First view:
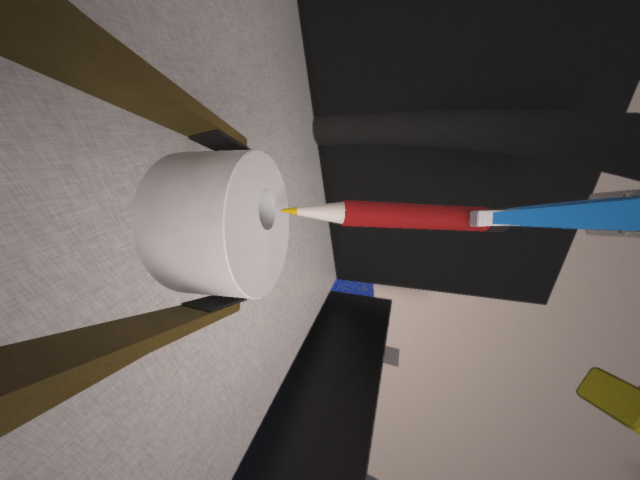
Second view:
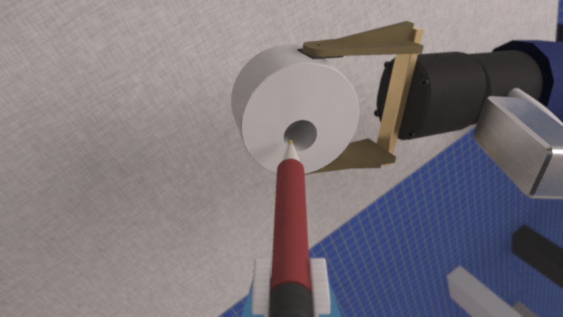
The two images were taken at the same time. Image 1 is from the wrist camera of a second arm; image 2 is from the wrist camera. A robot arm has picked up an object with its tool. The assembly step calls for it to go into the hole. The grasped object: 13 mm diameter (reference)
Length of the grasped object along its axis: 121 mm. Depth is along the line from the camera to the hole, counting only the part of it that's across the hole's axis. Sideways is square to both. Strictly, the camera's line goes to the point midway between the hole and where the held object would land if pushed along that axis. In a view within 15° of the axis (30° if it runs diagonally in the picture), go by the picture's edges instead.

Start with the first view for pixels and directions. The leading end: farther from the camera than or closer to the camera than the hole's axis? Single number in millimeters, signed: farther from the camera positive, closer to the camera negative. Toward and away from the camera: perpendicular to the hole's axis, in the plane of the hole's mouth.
6.7
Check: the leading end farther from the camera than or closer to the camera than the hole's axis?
farther
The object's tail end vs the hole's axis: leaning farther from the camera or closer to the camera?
farther
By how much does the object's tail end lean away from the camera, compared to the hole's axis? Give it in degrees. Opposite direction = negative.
15
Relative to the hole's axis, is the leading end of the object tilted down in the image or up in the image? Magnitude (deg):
up, 2 degrees
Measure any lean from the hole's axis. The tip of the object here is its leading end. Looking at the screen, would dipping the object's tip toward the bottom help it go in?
Yes
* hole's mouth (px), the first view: (267, 209)
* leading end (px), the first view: (281, 210)
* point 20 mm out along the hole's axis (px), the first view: (310, 210)
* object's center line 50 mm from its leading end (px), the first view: (379, 214)
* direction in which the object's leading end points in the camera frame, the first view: [-0.99, -0.03, -0.10]
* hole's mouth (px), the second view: (300, 135)
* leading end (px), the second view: (290, 140)
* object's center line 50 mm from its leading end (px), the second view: (290, 193)
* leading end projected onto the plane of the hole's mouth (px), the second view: (288, 137)
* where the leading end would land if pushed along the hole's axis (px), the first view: (273, 210)
